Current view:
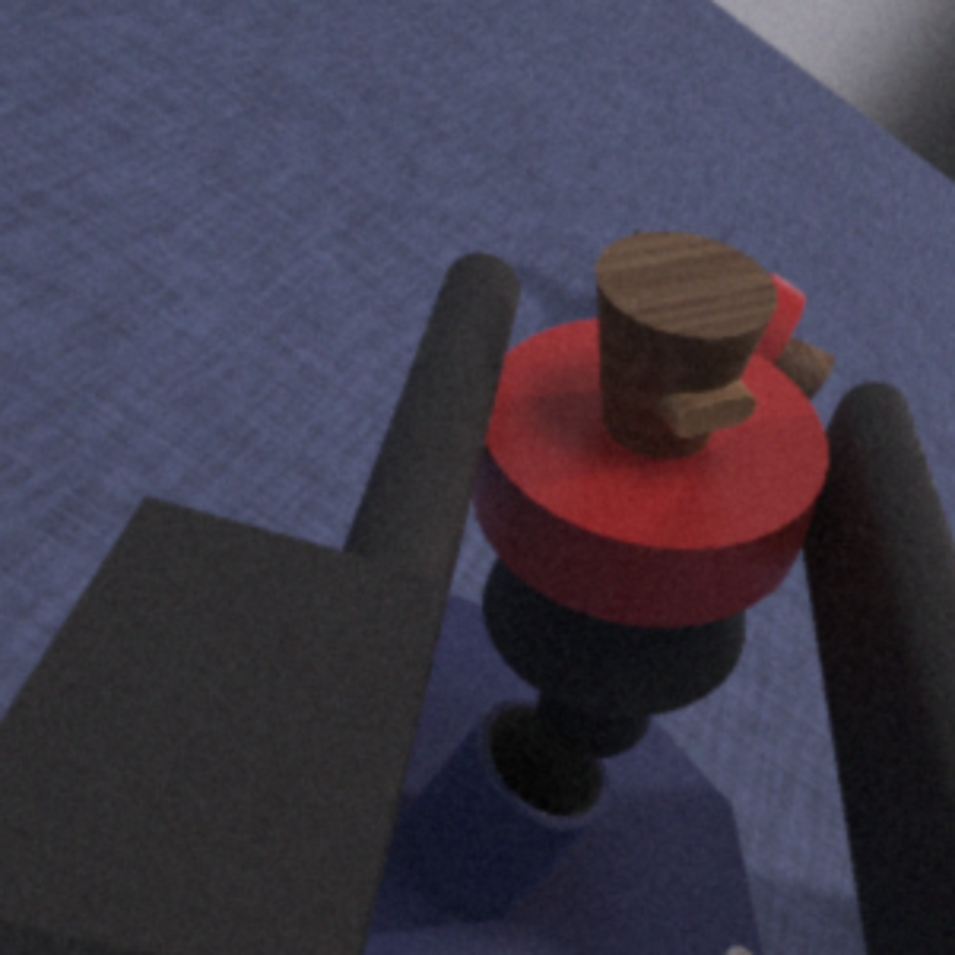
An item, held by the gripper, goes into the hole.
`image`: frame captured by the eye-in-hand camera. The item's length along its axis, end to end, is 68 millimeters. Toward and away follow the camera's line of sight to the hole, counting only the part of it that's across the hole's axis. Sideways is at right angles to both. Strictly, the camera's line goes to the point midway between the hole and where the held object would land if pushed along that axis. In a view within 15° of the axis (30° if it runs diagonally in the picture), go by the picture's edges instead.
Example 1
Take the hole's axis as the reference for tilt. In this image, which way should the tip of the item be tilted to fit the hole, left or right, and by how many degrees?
Left, 18 degrees
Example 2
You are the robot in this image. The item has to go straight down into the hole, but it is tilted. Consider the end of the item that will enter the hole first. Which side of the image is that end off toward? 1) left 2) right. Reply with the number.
2
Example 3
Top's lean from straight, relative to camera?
18° toward the camera.
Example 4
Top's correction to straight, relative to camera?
18° away from the camera.
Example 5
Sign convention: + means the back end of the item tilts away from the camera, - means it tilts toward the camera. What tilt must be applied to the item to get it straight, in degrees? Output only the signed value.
+18
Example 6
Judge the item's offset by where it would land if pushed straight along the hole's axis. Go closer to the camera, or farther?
Closer.
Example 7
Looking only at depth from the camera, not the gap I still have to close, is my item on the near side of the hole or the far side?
It's on the far side.
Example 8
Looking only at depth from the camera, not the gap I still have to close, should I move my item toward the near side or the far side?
Toward the near side.
